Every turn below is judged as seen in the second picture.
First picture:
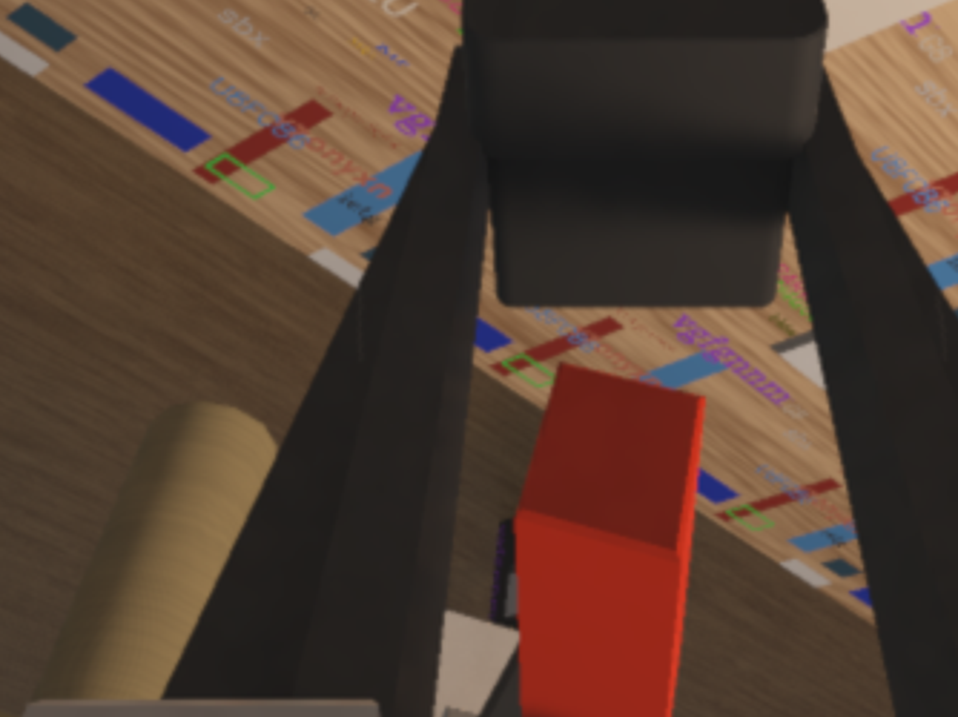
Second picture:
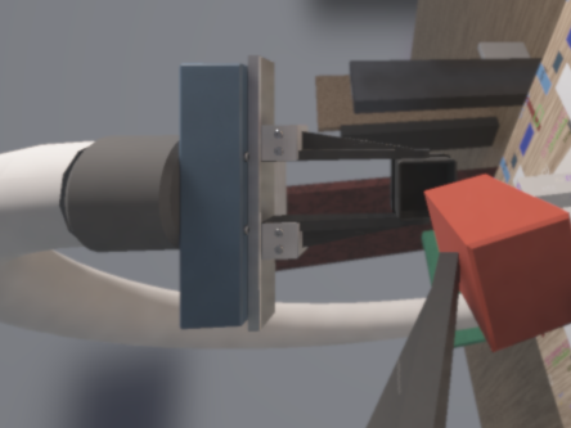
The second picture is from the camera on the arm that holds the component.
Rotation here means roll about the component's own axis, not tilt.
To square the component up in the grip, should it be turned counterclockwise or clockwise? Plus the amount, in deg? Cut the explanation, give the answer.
13.6° clockwise
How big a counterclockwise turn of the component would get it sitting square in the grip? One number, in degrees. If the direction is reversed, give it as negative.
-13.6
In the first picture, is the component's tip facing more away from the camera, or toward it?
toward
